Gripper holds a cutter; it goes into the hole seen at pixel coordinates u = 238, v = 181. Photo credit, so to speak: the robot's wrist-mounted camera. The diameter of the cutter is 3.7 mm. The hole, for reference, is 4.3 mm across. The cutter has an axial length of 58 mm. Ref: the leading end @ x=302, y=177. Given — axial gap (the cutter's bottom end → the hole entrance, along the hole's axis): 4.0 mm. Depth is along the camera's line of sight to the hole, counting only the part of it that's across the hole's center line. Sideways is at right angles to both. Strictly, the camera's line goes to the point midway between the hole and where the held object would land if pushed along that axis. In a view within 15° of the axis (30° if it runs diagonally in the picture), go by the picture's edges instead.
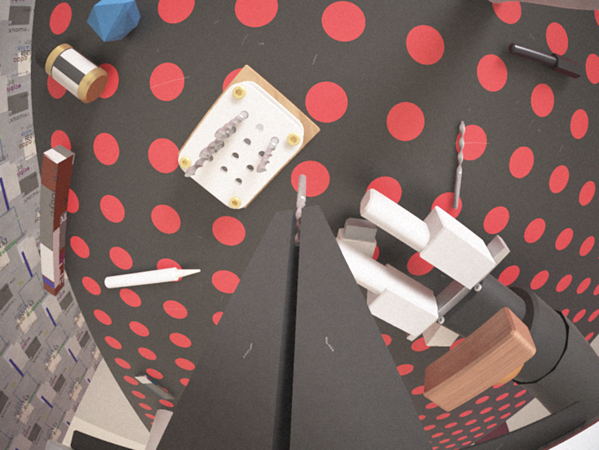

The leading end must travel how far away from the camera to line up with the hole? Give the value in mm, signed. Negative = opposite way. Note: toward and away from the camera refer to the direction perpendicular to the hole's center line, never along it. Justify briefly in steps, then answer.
Leading end at x=302, y=177, hole at x=238, y=181
Gap along the axis ≈ 4.0 mm
Pushed straight in, it lands at x=302, y=174
Its miss has a component of 27.3 px nearer to the camera
Scale that way ≈ 1.77 px/mm
Offset = 27.3 / 1.77 = 15.4 mm
=> 15.4
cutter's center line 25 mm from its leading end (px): x=301, y=199
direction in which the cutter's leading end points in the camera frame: [0.03, -0.51, 0.86]
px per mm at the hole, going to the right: 1.9
